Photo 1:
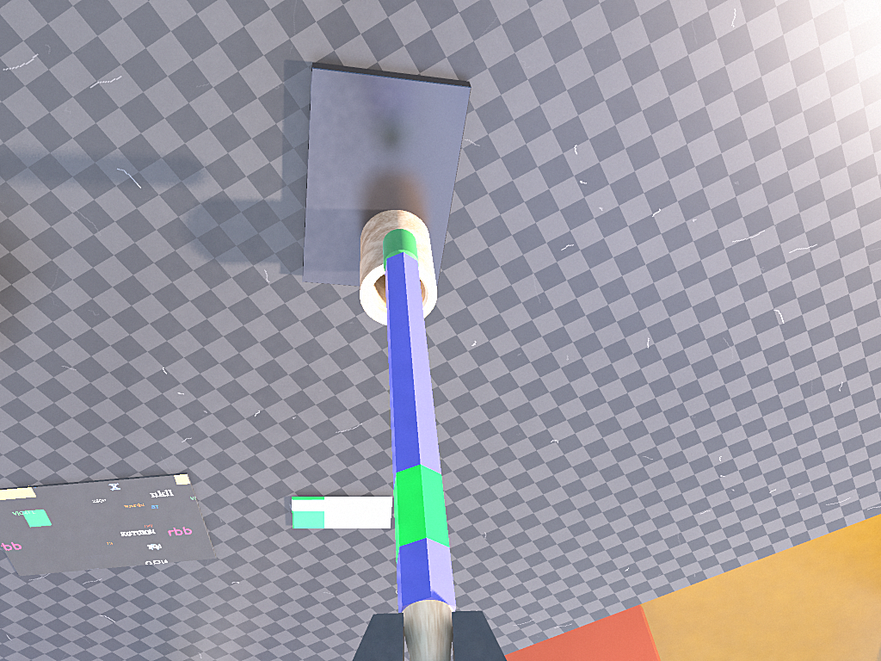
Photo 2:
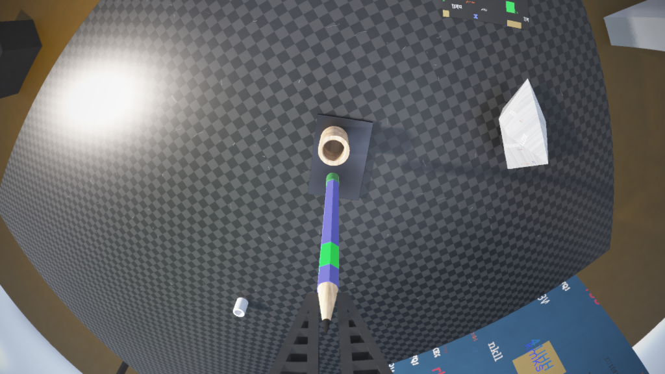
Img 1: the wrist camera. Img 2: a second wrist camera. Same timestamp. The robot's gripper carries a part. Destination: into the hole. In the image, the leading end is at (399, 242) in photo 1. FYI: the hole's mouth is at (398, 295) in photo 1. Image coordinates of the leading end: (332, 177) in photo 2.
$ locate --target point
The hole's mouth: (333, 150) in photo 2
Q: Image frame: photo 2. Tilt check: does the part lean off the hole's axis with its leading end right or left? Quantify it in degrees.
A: 0°
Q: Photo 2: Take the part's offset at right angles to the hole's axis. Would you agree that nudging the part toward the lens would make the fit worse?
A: No
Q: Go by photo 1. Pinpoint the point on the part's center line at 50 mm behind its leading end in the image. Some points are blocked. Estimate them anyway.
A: (408, 356)
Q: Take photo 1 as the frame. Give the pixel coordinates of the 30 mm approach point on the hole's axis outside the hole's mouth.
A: (402, 359)
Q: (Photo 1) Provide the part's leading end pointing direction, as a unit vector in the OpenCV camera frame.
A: [-0.08, -0.58, 0.81]
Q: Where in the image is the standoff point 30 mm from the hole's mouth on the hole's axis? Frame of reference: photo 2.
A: (333, 165)
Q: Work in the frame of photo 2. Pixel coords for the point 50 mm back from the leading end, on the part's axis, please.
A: (331, 211)
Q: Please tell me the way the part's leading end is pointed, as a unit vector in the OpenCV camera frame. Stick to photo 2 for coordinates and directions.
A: [0.02, -0.41, 0.91]
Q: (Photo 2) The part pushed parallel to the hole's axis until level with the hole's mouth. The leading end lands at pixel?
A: (332, 176)
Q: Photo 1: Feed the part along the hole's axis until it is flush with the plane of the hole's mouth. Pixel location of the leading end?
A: (399, 235)
